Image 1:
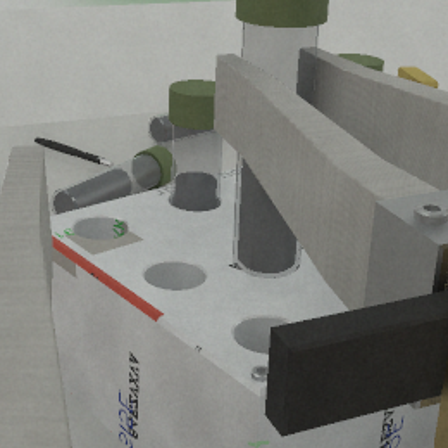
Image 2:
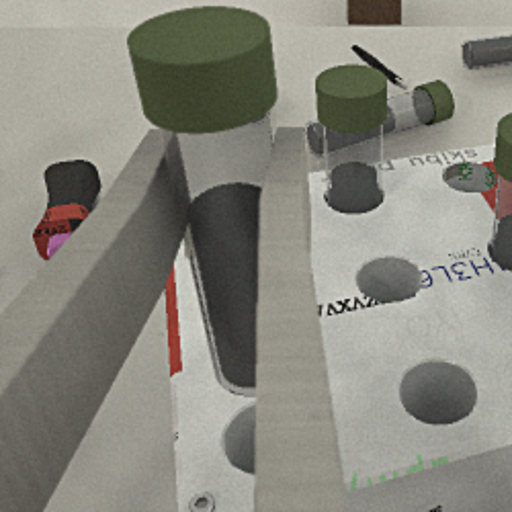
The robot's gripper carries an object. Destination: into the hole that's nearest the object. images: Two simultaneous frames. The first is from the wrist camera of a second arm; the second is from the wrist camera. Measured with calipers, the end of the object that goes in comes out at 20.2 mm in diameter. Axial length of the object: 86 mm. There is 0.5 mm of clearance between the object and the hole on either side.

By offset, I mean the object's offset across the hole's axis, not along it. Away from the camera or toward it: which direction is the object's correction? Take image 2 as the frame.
Toward the camera.
